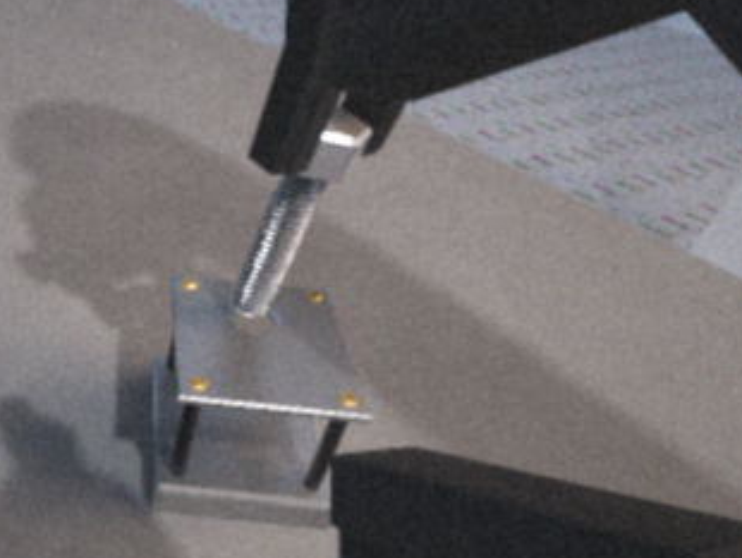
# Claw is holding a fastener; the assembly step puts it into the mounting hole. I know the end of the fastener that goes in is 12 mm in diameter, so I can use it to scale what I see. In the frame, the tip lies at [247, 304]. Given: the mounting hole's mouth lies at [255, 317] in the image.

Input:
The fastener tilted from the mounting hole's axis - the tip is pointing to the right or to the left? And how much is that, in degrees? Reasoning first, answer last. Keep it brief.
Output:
Tip at [247, 304]
50 mm back along its center line: [311, 163]
If it were straight, that would be at [288, 153]
The difference has a component of 25.0 px to the right
At about 3.96 px/mm, that's 25.0 / 3.96 = 6.3 mm
Its tail end leans asin(6.3 / 50) = 7° that way, so its tip points to the left
Final answer: 7° left
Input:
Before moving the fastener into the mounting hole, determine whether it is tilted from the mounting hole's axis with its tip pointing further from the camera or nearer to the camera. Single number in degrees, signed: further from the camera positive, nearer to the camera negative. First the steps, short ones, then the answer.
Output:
If it were straight, the fastener would be seen about 55° from end-on
It's seen about 53° from end-on
Its tail end leans 55 - 53 = 2° nearer to the camera, so its tip points further from the camera
Final answer: +2
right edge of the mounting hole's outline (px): [275, 322]
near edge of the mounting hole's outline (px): [252, 328]
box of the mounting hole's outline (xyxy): [234, 304, 275, 329]
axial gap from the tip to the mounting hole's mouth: 4.1 mm
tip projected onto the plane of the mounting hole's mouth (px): [244, 315]
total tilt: 8°
